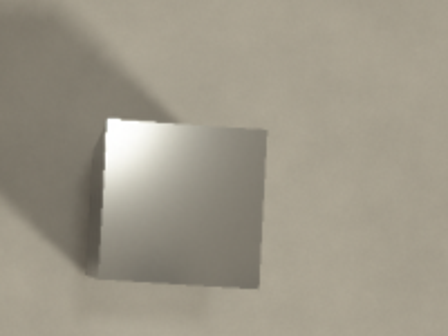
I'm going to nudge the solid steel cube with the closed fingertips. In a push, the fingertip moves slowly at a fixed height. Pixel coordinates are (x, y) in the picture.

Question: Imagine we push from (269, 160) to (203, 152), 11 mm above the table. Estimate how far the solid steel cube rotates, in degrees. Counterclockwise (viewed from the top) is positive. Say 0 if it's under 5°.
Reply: 13
